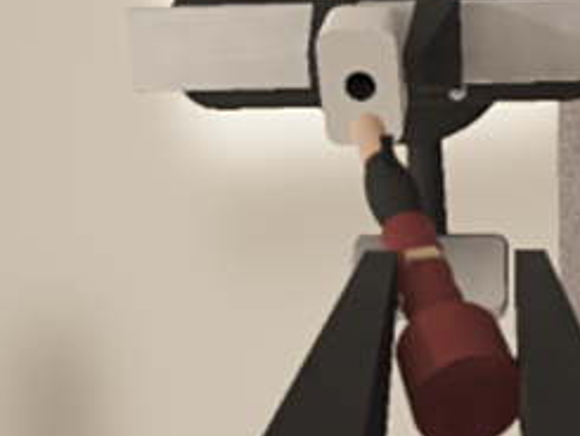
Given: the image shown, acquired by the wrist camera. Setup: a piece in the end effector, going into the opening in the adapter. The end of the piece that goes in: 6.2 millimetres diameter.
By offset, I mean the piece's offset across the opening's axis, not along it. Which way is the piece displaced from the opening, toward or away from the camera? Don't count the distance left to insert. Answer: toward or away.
away

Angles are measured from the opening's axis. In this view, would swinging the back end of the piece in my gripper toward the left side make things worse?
No

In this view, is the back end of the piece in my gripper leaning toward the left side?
No

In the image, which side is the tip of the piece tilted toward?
Left

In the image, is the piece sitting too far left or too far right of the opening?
Right
